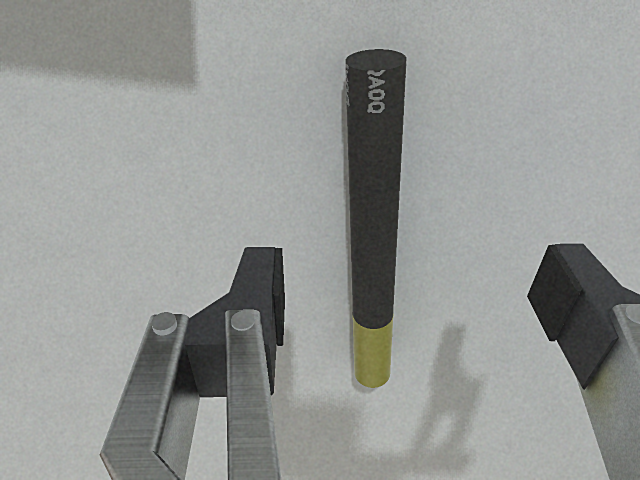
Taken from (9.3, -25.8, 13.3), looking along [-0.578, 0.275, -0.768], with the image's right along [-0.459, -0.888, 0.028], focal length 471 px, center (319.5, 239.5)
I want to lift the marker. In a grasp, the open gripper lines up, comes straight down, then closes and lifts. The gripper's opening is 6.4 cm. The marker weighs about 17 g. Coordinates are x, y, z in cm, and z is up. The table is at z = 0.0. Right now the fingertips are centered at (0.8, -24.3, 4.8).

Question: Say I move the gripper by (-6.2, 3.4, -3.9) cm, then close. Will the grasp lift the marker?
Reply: Yes.

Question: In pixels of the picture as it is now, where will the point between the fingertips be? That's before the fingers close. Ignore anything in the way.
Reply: (368, 330)

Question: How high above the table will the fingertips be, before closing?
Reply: 0.8 cm

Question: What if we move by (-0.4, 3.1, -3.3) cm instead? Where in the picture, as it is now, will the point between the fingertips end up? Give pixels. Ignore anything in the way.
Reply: (308, 245)
